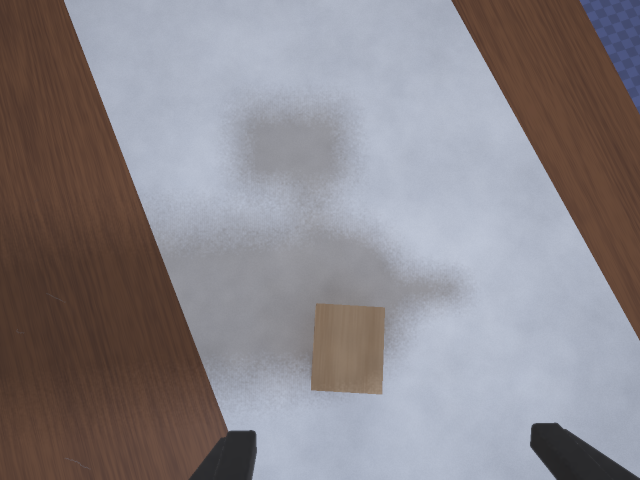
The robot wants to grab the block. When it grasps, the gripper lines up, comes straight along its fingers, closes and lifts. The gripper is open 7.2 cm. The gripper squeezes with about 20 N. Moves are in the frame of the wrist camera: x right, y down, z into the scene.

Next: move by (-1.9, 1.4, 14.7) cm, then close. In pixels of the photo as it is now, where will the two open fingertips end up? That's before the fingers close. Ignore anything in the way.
(260, 353) and (382, 350)

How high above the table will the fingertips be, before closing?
1.4 cm

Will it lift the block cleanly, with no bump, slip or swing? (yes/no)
yes

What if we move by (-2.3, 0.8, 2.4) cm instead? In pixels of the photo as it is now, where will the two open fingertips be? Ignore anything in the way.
(193, 432) and (421, 426)

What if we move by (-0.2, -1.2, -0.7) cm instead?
(244, 407) and (535, 400)

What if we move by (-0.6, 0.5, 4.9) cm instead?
(259, 396) and (453, 392)

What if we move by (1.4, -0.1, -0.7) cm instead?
(308, 450) and (598, 442)

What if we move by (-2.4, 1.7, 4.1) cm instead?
(205, 436) and (408, 431)

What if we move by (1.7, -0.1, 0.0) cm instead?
(321, 436) and (593, 429)

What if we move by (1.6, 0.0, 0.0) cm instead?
(316, 442) and (588, 435)
